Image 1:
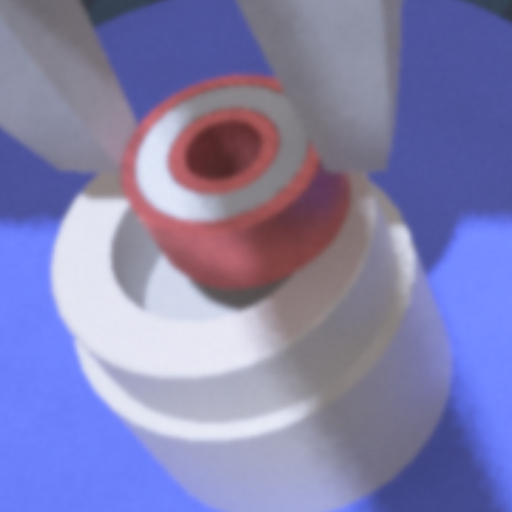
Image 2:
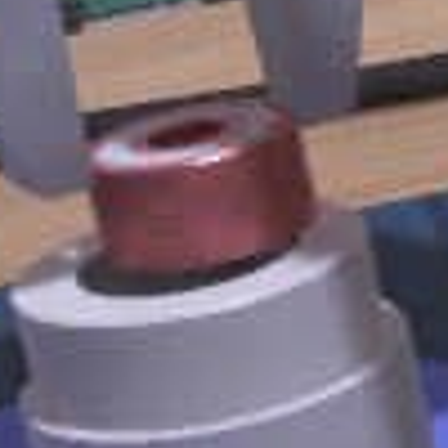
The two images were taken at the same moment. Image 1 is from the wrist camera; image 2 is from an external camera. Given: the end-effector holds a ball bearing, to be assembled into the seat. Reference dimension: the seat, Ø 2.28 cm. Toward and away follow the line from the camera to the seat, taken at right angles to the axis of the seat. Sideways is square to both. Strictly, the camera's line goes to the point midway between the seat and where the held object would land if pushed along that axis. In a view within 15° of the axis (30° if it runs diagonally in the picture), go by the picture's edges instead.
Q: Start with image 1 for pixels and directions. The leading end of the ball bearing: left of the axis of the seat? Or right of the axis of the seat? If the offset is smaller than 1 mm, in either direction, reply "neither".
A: right
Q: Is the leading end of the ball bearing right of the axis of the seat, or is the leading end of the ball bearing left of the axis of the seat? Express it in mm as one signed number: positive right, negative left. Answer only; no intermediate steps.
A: +5
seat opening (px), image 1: (213, 234)
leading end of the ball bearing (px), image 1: (254, 207)
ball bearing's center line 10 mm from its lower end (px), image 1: (224, 152)
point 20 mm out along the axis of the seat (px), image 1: (146, 123)
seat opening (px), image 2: (188, 255)
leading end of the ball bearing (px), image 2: (212, 232)
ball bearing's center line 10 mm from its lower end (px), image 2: (187, 137)
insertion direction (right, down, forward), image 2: [0.14, 0.87, 0.48]
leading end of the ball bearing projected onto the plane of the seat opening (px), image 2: (213, 236)
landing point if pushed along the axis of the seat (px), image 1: (255, 209)
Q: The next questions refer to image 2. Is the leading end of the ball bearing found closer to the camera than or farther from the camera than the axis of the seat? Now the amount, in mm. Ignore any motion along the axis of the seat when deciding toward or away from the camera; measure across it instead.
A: farther, 4 mm
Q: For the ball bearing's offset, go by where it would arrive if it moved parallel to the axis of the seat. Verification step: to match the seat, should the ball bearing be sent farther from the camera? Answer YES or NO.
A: NO
